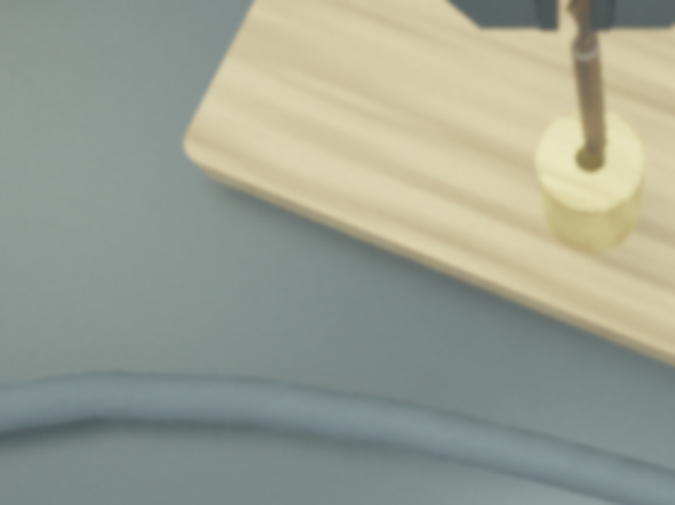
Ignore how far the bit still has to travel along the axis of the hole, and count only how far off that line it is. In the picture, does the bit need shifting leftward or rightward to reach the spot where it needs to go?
It needs shifting leftward.

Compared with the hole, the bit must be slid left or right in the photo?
Left

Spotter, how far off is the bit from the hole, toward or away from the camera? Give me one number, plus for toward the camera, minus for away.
-1.5 mm

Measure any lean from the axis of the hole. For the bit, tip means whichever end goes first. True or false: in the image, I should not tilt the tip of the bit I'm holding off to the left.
False

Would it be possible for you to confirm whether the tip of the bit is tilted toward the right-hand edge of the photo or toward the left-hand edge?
It is tilted toward the right-hand edge.

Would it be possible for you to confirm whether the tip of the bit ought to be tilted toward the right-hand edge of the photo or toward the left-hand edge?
It ought to be tilted toward the left-hand edge.
